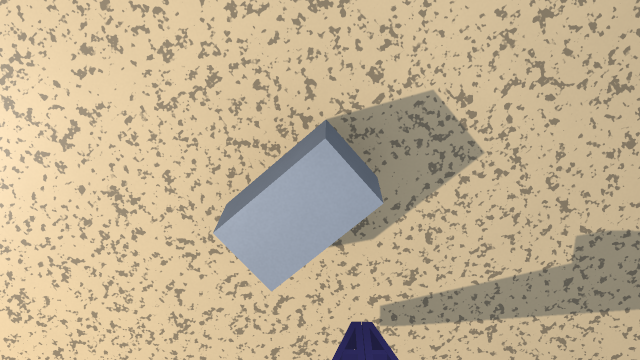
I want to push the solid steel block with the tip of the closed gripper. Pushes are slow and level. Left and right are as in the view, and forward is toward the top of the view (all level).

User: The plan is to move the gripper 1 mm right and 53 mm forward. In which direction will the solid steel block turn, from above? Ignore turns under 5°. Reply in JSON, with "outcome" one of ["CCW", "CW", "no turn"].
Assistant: {"outcome": "CCW"}

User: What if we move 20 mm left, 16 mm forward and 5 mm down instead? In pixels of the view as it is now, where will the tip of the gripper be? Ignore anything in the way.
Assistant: (298, 280)
